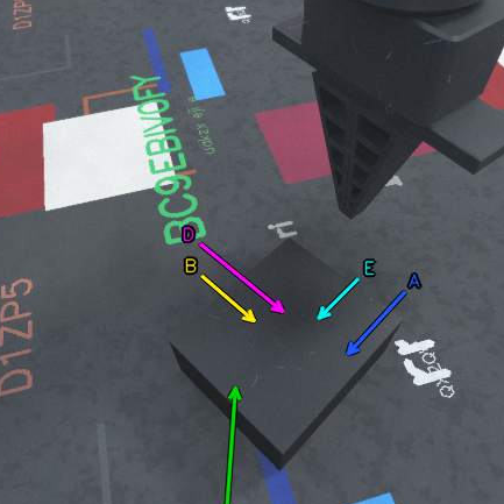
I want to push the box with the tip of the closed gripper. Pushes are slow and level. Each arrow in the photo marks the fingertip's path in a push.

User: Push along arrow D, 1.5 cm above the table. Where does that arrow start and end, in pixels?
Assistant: From [201, 244] to [282, 311]

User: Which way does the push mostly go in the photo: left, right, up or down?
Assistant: right

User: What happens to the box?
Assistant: It slides, and turns clockwise by about 15° (seen from above).
